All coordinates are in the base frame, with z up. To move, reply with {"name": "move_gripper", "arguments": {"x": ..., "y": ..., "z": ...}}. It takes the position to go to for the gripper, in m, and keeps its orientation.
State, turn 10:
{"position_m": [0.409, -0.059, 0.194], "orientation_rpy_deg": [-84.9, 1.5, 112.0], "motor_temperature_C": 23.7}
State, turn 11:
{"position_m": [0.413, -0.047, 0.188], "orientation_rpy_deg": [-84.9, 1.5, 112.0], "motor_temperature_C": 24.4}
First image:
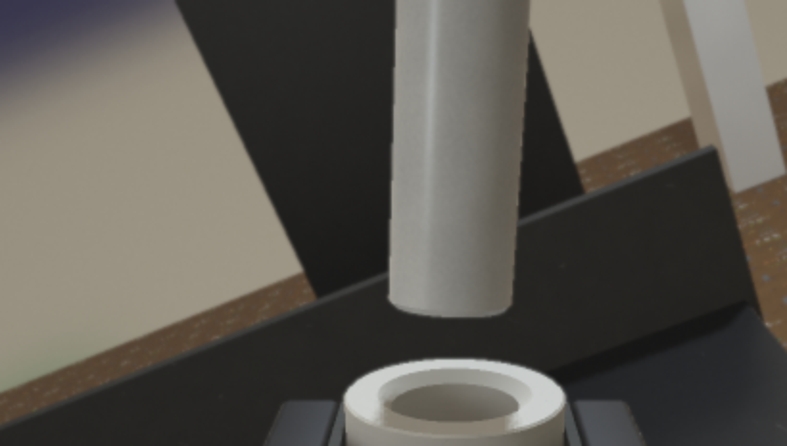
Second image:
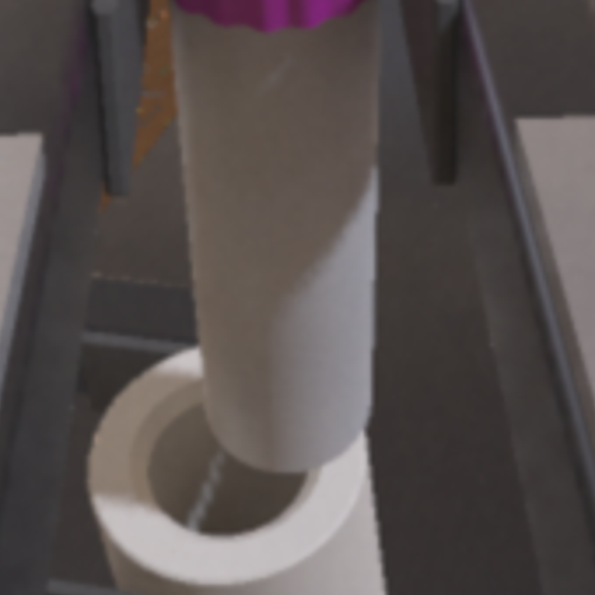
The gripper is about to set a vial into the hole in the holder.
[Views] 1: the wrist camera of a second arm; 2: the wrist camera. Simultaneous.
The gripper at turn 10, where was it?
[0.409, -0.059, 0.194]

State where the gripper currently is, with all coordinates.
[0.413, -0.047, 0.188]
